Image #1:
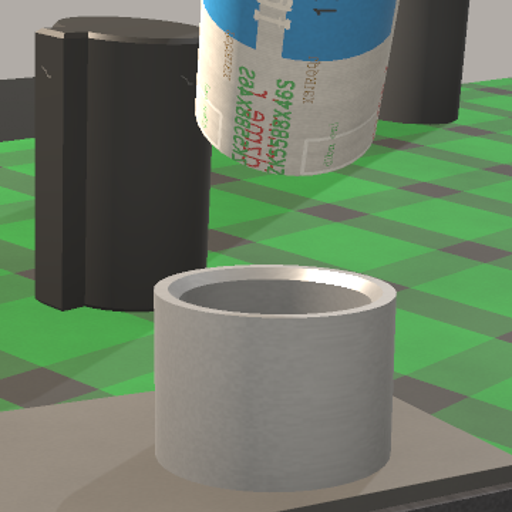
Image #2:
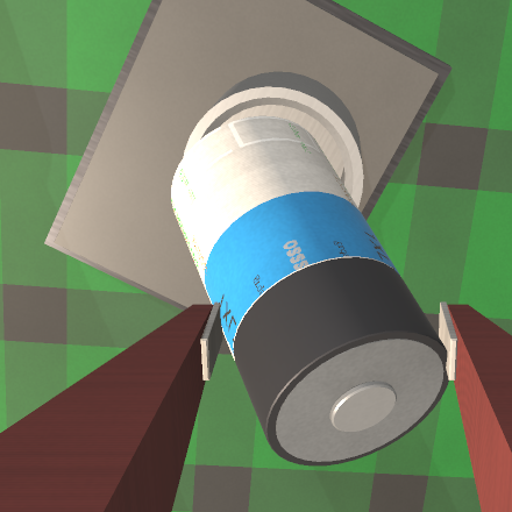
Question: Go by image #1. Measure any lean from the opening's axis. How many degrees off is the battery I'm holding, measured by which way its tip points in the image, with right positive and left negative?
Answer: -5°
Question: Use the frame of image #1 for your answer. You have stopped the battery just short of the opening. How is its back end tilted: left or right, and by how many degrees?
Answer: Right, 5°
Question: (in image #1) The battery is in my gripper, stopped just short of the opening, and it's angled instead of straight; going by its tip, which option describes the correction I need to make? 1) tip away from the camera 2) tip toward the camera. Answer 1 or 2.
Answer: 2
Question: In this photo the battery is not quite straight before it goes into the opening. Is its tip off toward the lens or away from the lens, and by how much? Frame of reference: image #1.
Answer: Away from the lens, 33°
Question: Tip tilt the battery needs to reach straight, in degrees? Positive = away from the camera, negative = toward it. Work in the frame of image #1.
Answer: -33°
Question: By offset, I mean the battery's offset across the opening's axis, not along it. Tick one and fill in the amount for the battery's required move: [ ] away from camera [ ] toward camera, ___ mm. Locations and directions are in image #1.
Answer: Toward camera, 6.7 mm
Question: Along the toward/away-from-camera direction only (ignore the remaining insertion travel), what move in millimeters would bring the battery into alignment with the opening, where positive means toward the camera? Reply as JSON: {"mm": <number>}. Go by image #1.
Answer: {"mm": 6.7}
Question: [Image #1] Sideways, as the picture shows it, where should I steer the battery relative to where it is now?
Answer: Further left
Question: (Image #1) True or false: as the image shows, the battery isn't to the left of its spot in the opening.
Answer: True
